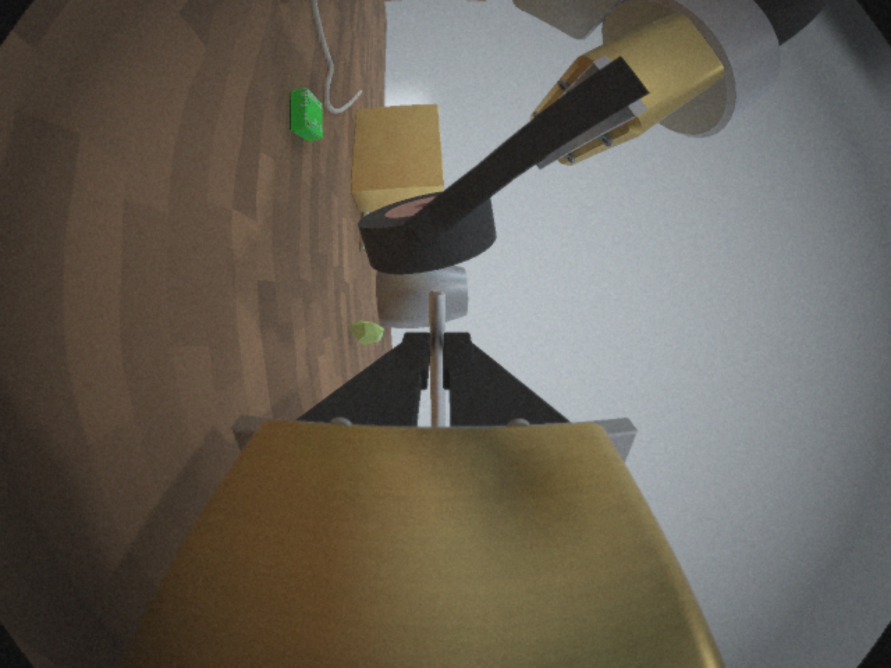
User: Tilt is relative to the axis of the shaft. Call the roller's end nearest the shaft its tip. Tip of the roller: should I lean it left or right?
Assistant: Left.

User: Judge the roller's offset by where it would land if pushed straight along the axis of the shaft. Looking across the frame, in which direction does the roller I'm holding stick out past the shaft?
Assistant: To the left.

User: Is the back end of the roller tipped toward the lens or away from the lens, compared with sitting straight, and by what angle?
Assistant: Toward the lens, 16°

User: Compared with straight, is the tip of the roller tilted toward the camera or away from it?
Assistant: The tip is tilted 16° away from the camera.

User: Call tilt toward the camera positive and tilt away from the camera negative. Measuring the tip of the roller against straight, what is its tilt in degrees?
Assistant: -16°
